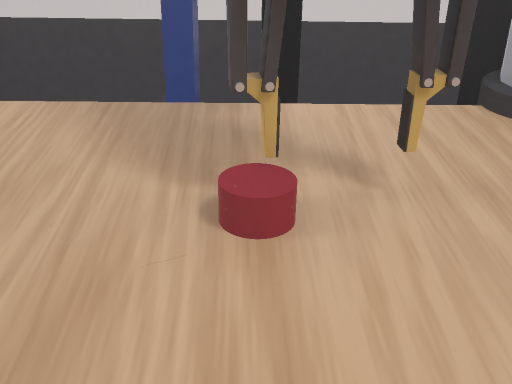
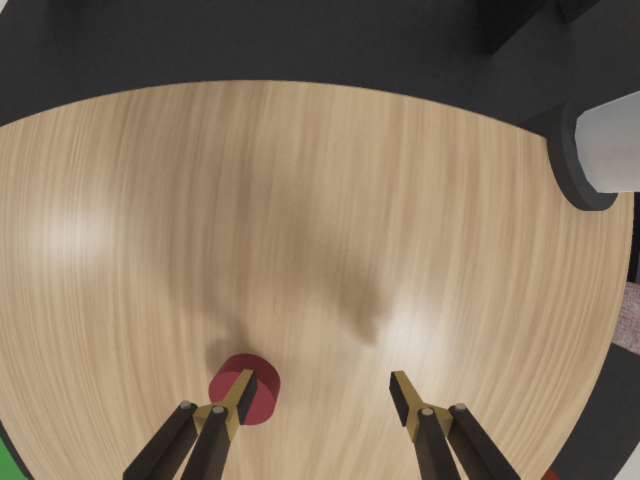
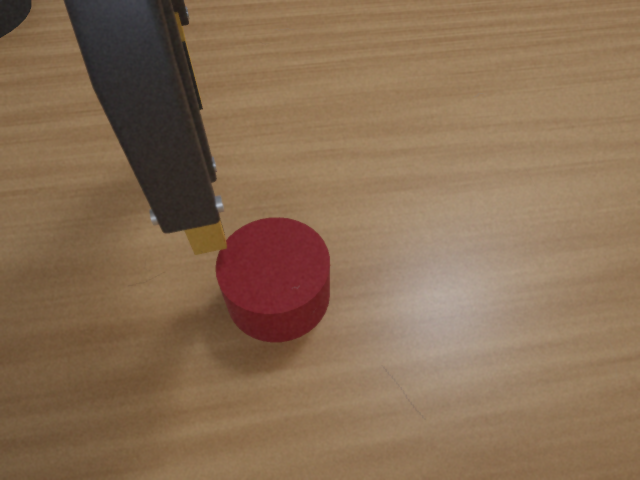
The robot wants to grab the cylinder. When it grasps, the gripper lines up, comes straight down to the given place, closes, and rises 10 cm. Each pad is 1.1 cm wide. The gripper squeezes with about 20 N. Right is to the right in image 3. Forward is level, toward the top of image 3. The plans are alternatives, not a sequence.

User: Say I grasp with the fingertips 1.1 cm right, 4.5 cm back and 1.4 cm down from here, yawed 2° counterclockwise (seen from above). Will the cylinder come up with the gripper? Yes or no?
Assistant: No

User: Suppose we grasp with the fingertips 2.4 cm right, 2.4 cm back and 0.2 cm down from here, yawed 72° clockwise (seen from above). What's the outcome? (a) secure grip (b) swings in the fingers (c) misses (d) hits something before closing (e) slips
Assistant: c

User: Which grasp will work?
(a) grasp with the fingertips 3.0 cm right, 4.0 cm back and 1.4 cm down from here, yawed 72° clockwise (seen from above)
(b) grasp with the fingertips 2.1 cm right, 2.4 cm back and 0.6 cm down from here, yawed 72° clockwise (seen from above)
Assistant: (a)

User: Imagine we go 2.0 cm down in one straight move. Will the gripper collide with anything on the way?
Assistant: Yes.

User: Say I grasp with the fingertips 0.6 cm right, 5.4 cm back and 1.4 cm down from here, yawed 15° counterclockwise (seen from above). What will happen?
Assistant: The fingers miss it, and close on air.

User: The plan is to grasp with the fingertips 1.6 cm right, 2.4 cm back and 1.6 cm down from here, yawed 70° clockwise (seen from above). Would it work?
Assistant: No
